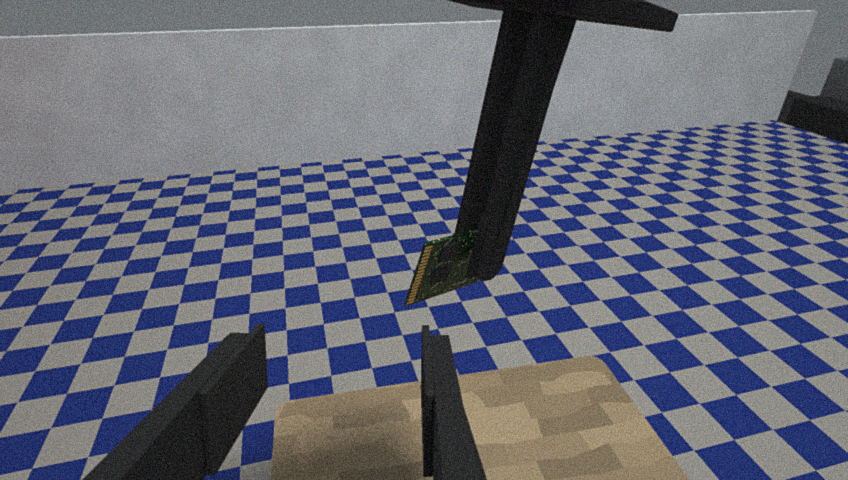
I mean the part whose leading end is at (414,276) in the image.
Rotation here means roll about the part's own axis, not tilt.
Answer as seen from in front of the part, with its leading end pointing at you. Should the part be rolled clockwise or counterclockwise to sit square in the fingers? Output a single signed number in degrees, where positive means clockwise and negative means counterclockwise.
-15

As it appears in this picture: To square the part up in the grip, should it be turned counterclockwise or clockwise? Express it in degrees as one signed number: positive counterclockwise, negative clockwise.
15
